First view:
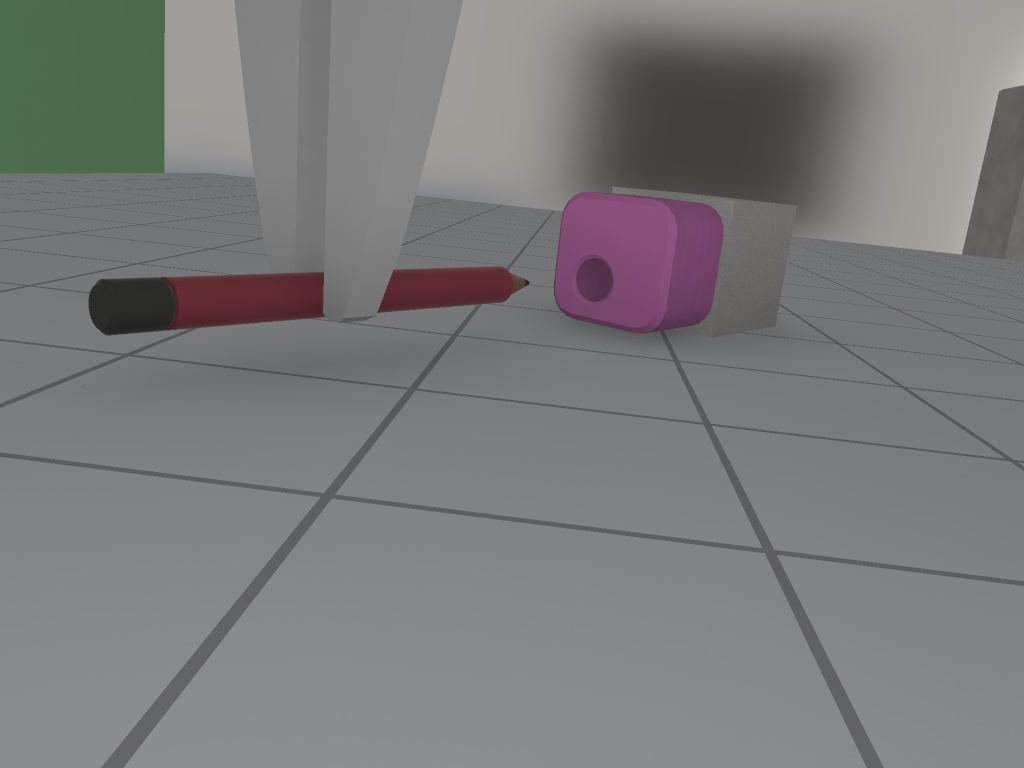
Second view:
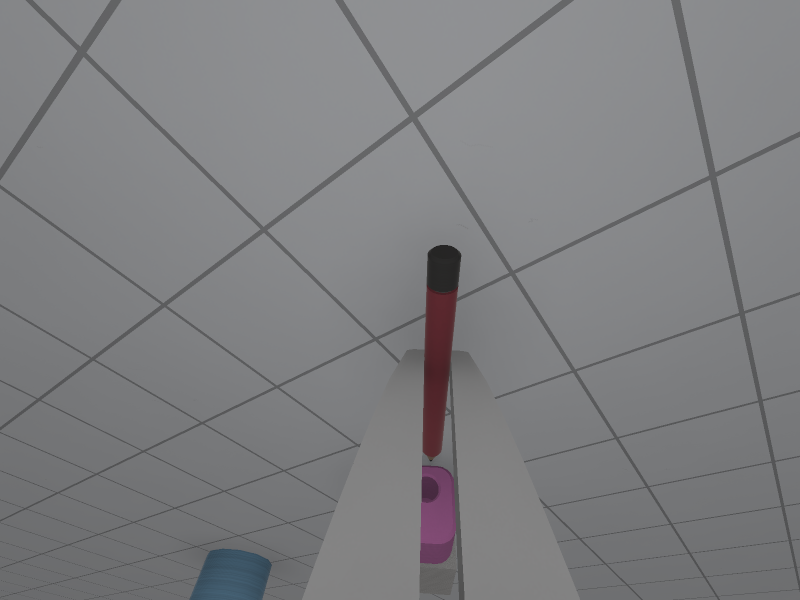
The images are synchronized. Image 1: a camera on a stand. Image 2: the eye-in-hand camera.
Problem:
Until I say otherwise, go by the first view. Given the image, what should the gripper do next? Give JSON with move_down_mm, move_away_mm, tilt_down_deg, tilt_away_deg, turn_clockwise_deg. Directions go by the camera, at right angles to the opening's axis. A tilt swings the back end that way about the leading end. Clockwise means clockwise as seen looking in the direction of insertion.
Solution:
{"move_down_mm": 0.4, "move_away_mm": -1.2, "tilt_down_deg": 0, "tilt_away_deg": 0, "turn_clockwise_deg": 0}
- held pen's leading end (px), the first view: [528, 282]
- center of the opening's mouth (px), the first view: [591, 280]
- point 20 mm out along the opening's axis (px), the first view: [552, 282]
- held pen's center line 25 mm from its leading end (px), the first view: [467, 286]
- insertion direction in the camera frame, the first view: [0.63, -0.13, 0.77]
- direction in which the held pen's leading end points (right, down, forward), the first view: [0.63, -0.13, 0.77]
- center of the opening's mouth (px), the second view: [426, 487]
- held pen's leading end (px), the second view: [430, 460]
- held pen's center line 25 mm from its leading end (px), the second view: [432, 432]
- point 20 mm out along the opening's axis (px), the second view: [427, 469]
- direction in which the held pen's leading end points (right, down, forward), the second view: [0.01, 0.78, 0.63]
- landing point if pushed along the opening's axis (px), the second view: [428, 488]
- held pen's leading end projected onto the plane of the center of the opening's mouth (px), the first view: [588, 279]
